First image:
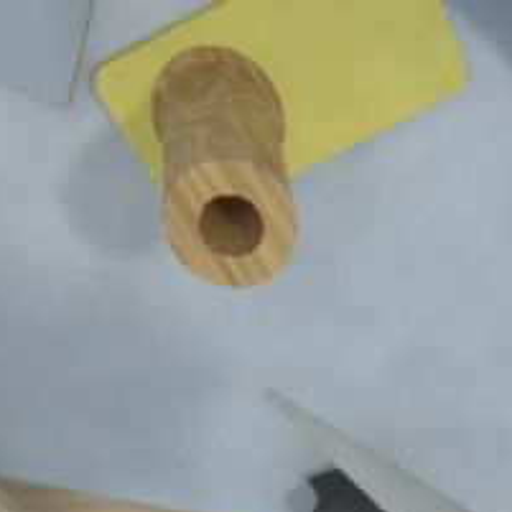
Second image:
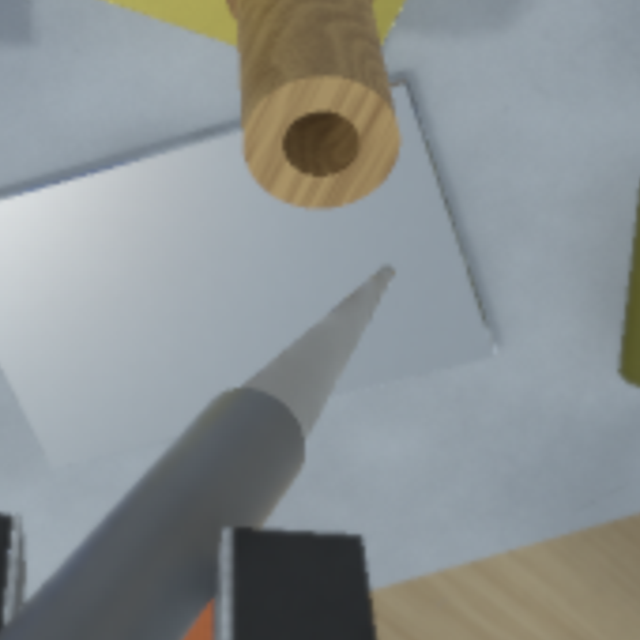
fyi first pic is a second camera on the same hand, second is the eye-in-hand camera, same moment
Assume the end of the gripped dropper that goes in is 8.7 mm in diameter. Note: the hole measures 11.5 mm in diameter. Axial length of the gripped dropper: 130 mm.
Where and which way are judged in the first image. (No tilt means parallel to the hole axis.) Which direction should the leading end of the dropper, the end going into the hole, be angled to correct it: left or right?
right
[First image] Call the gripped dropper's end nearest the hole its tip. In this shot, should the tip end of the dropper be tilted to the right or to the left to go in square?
It should be tilted to the right.
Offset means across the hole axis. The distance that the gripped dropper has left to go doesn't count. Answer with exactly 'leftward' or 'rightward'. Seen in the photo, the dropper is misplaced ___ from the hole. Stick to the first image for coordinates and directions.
rightward
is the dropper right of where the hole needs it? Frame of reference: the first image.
yes
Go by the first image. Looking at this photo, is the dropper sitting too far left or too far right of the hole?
It's sitting too far right.
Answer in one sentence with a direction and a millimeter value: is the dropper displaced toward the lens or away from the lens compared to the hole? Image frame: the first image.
It is displaced 9 mm away from the lens.
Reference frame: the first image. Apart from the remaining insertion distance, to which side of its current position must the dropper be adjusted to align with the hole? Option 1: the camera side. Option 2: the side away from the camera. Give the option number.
1
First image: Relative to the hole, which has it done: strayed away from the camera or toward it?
away
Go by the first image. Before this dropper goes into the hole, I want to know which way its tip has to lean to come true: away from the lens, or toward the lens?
Toward the lens
